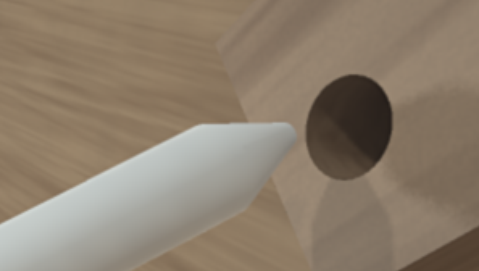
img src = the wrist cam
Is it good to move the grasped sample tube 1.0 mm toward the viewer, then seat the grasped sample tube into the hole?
Not yet. Swing the grasped sample tube's back end 22 degrees toward the top of the picture and 2 degrees toward the viewer, pivoting on its leading end. Then make that move, and slide it straight in.
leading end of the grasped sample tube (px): (287, 133)
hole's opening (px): (346, 127)
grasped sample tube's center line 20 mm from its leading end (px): (146, 206)
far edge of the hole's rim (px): (305, 129)
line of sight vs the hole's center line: 43 degrees
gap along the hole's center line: 7.7 mm
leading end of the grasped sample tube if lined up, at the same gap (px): (294, 129)
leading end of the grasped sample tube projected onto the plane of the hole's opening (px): (339, 132)
